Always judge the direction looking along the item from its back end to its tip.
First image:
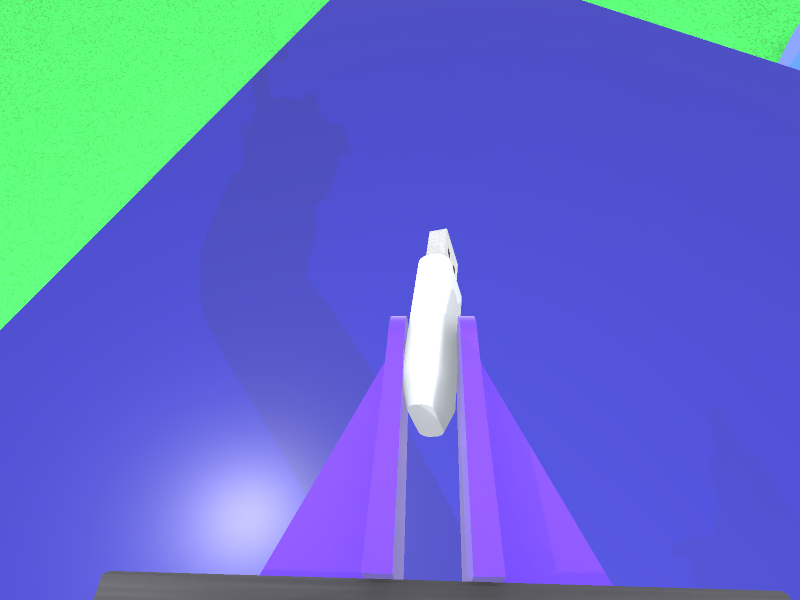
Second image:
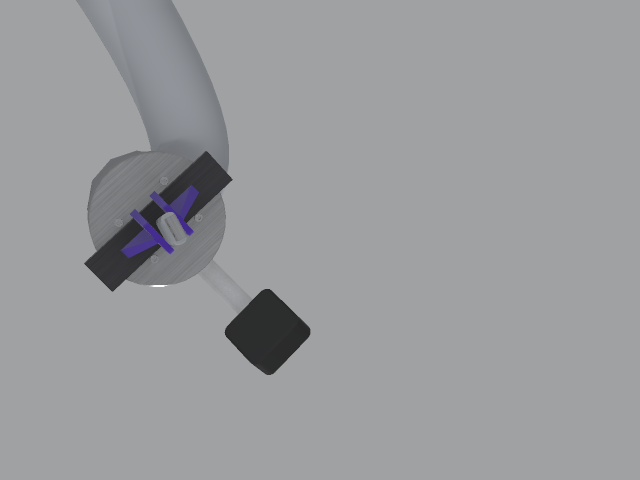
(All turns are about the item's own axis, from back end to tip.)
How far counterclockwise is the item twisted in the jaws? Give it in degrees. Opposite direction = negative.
15

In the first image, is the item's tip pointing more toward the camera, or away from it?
away
